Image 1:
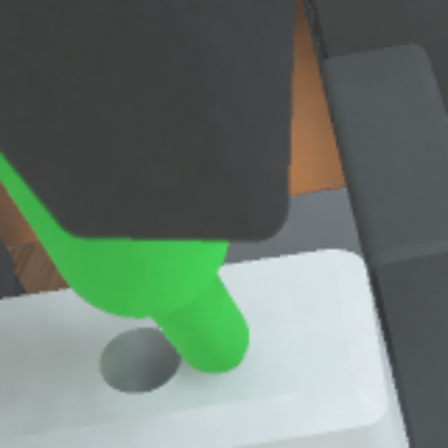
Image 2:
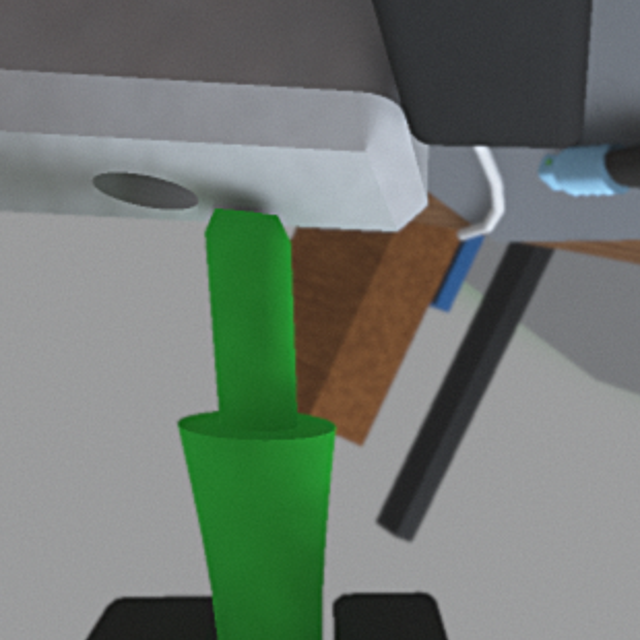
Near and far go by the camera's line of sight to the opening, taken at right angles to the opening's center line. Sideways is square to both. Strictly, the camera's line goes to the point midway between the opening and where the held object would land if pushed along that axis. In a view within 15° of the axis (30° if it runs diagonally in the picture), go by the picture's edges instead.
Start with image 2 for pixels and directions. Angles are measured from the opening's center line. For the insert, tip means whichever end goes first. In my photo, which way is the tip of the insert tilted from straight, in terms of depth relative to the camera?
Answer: Toward the camera
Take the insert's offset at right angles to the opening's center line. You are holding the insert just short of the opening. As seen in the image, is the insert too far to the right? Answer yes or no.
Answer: Yes
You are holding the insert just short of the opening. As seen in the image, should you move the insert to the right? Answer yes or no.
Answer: No
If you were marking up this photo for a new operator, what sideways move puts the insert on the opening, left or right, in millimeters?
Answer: Left, 5.6 mm
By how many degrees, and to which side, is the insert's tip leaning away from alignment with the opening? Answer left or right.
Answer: 3 degrees, left
